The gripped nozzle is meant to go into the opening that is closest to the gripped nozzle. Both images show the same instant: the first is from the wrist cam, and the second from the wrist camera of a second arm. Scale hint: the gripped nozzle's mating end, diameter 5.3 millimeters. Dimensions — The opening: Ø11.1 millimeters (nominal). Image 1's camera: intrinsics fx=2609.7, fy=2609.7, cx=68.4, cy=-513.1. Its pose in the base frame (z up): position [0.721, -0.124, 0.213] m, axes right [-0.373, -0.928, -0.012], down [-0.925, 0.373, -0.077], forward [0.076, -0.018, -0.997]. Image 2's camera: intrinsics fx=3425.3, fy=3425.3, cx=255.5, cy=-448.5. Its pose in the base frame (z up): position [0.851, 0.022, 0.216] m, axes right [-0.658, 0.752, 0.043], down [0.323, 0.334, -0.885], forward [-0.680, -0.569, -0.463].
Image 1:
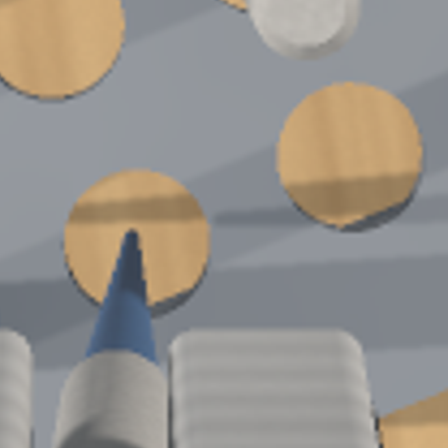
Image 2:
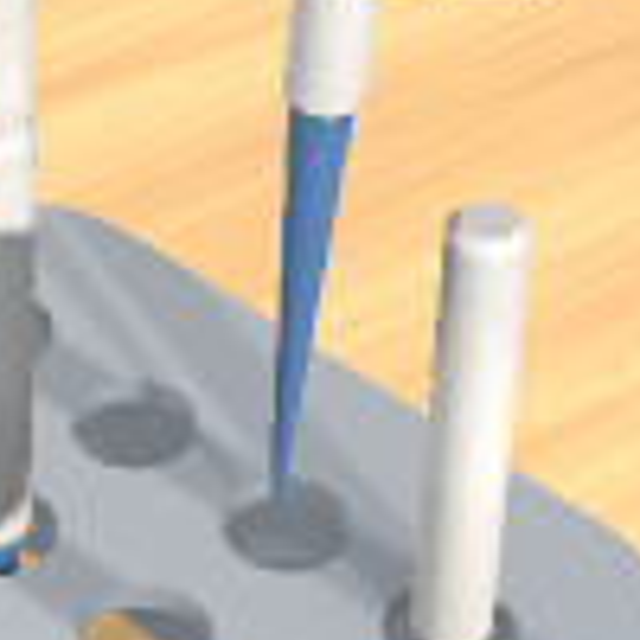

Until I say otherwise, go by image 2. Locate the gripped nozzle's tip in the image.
[276, 496]
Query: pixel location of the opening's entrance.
[287, 523]
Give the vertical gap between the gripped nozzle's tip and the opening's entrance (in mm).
3.9 mm
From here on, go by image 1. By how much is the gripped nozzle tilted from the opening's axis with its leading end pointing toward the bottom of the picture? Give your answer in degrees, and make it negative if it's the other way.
-2
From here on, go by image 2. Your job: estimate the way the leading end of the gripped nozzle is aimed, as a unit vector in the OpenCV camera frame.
[-0.08, 0.88, 0.48]
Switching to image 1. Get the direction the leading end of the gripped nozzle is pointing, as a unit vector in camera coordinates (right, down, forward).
[0.04, 0.05, 1.00]
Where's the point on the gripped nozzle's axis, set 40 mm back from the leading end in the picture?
[117, 398]
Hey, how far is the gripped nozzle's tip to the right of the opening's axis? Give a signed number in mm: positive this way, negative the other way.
-0.5
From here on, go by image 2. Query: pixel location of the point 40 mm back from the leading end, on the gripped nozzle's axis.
[321, 108]
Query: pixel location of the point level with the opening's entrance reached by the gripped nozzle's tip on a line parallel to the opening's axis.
[274, 532]
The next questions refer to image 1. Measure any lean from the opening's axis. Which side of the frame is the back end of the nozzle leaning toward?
Left
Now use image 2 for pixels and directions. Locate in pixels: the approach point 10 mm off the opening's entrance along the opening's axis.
[292, 431]
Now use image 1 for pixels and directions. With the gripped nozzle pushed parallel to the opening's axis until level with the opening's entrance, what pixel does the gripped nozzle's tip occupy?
[131, 225]
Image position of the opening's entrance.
[137, 244]
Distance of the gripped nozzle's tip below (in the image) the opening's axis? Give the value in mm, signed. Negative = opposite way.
-1.4
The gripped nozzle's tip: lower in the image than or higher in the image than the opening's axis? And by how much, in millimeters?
Higher, 1.4 mm
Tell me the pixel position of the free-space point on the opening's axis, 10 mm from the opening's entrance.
[139, 274]
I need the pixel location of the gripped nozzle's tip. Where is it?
[131, 236]
